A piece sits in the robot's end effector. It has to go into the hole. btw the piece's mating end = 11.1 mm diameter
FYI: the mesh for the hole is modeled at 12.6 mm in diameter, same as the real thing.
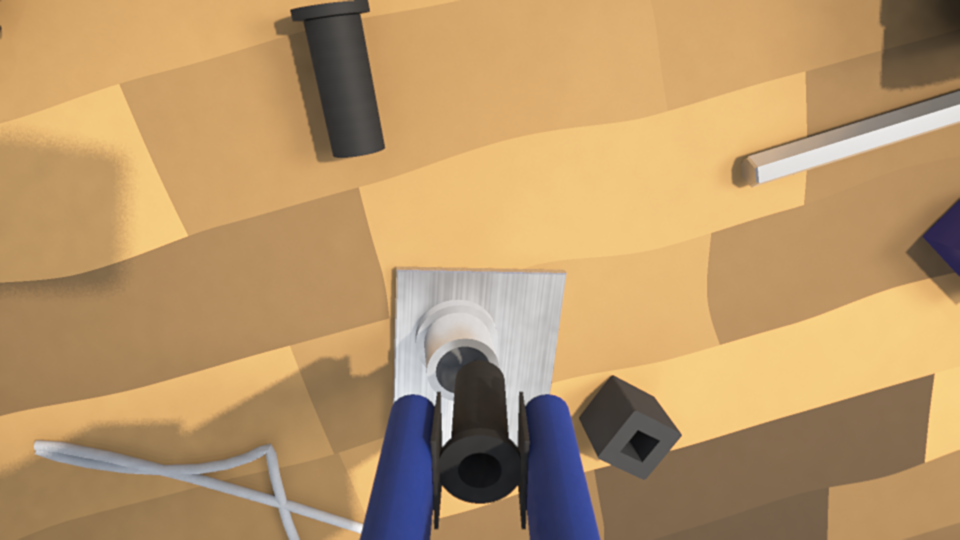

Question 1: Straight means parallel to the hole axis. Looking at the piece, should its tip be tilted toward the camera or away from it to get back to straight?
toward
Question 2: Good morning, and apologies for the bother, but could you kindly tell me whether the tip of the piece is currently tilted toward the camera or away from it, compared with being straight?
Away
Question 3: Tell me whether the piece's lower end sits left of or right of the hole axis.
right
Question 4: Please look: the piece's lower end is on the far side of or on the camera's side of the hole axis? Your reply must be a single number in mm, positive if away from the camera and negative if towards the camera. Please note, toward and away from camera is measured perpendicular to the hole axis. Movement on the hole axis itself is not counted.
1.0
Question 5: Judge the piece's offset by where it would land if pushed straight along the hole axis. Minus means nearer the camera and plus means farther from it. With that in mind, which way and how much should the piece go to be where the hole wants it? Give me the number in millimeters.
-1.0 mm
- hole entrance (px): [463, 370]
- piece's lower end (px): [479, 382]
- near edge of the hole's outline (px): [457, 347]
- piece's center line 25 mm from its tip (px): [479, 457]
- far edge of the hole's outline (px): [468, 393]
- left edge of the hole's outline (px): [436, 377]
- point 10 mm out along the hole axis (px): [468, 395]
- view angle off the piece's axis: 32°
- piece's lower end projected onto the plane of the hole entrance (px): [477, 371]
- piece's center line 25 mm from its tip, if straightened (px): [498, 456]
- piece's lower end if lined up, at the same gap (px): [465, 381]
